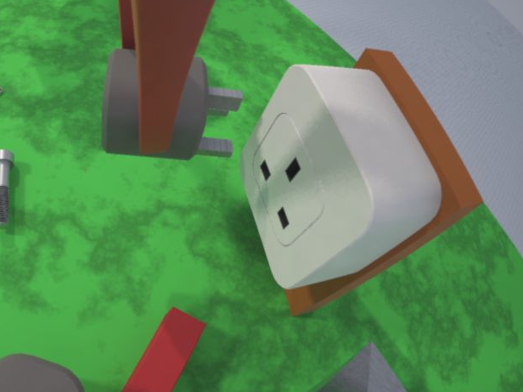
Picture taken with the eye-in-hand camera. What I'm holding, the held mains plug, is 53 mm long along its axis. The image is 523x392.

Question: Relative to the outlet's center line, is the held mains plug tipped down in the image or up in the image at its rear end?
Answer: Up
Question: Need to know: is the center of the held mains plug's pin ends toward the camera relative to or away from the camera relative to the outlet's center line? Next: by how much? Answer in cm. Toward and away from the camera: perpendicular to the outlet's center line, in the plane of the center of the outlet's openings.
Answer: 1.9 cm away
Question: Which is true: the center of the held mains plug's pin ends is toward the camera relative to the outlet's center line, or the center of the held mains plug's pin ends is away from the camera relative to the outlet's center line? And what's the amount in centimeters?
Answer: 1.9 cm away
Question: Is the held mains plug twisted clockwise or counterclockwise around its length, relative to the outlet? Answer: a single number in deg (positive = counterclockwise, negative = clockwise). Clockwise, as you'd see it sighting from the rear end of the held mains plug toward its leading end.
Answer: -1
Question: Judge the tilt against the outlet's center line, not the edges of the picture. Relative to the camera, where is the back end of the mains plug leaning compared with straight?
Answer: Away from the camera
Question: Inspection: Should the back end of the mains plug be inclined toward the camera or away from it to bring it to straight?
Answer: The back end should be inclined 11° toward the camera.
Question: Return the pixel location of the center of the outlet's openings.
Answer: (284, 180)
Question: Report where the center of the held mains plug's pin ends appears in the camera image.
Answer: (235, 113)
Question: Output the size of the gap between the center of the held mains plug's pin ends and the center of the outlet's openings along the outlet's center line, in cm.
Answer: 1.0
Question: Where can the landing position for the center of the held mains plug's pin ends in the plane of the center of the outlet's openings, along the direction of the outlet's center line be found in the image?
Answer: (256, 113)
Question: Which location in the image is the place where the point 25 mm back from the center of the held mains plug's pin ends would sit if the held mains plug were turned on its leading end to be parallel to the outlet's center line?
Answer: (177, 115)
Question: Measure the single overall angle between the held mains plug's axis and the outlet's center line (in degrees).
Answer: 13
